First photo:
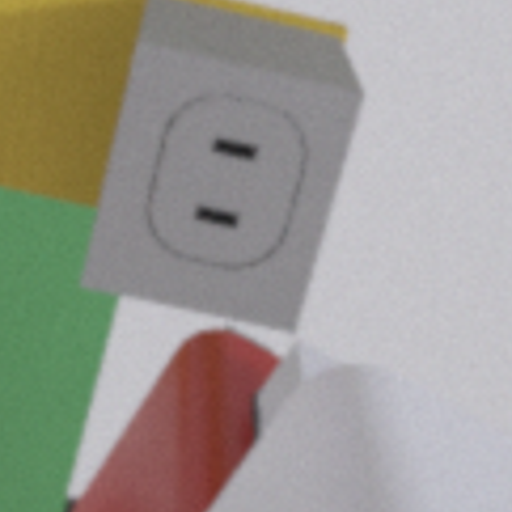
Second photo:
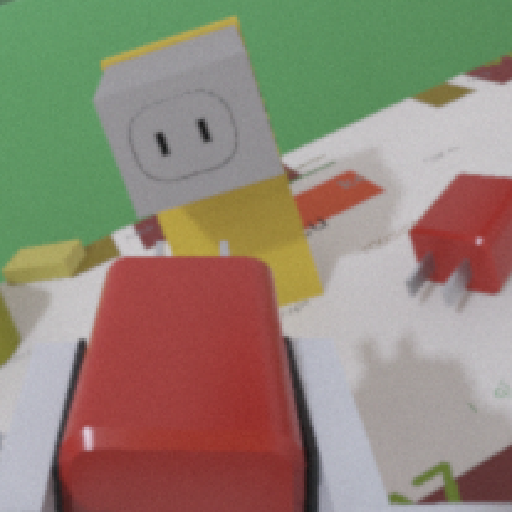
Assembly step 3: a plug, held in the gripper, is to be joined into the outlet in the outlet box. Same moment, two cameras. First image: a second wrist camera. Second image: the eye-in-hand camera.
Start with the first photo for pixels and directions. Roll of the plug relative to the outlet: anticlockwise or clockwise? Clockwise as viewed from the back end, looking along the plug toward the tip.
clockwise
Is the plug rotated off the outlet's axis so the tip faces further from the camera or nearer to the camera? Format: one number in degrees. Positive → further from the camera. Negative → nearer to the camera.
2.6
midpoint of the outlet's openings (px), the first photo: (225, 183)
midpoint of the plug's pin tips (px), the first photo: (218, 382)
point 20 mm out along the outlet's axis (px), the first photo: (227, 232)
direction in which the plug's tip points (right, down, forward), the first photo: [-0.01, -0.20, 0.98]
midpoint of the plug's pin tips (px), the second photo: (192, 254)
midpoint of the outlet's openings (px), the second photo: (183, 137)
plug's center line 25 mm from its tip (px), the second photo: (189, 335)
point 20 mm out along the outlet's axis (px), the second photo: (184, 164)
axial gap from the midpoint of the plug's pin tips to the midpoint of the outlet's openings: 62.1 mm
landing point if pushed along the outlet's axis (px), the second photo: (187, 142)
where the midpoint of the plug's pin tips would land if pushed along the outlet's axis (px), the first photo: (215, 184)
